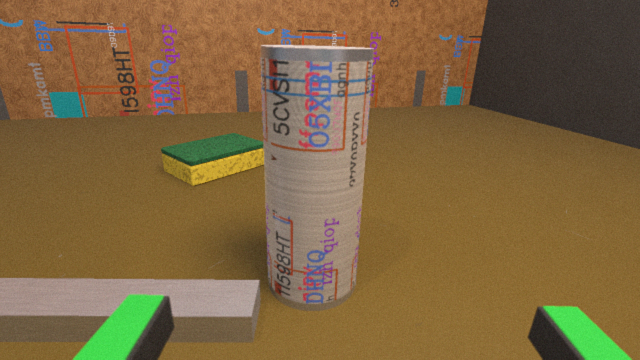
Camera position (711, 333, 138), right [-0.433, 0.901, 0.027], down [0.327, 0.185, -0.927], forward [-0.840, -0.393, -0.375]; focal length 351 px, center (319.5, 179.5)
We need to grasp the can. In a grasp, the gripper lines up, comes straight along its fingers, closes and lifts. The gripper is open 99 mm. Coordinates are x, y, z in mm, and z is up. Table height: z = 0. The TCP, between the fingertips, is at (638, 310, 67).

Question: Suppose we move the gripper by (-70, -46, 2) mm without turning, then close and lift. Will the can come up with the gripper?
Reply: No
